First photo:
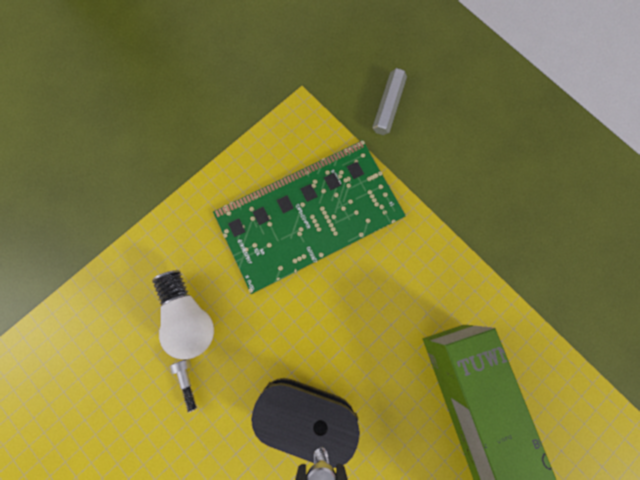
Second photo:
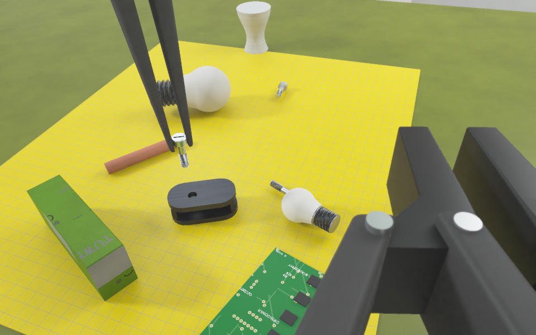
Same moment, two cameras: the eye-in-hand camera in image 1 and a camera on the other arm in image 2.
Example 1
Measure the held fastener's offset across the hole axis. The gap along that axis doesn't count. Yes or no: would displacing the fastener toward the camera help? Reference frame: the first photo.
Yes
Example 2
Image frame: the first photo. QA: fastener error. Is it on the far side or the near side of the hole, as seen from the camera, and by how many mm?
Far side, 1 mm
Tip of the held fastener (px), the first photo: [320, 454]
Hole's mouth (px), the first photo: [320, 428]
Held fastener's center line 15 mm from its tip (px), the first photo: [321, 473]
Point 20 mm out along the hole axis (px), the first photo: [320, 445]
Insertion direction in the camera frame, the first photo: [0.00, 0.20, 0.98]
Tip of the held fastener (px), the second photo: [185, 165]
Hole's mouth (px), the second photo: [192, 195]
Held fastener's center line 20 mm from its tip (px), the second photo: [179, 141]
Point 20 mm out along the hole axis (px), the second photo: [187, 173]
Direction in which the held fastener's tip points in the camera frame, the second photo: [0.04, 0.76, 0.65]
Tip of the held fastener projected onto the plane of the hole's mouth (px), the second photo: [191, 194]
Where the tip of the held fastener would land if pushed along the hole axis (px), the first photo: [320, 430]
